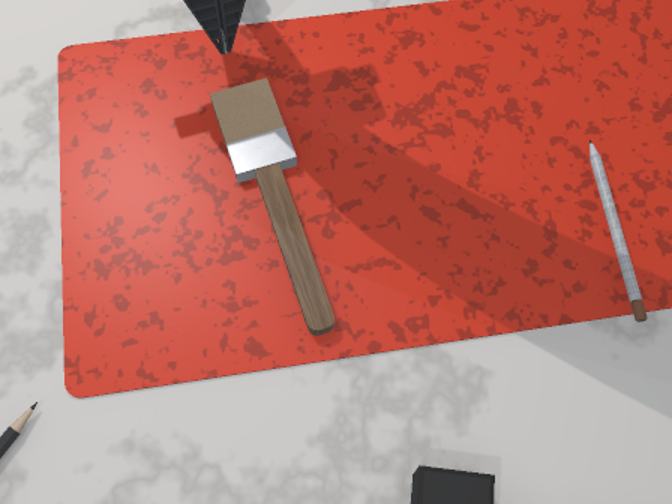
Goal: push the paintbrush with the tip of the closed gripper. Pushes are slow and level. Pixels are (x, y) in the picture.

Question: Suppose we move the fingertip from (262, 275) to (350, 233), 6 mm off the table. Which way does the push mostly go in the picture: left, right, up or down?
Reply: right

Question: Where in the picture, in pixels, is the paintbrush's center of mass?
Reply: (270, 178)

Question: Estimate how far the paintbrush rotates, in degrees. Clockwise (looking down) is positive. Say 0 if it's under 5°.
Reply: -28
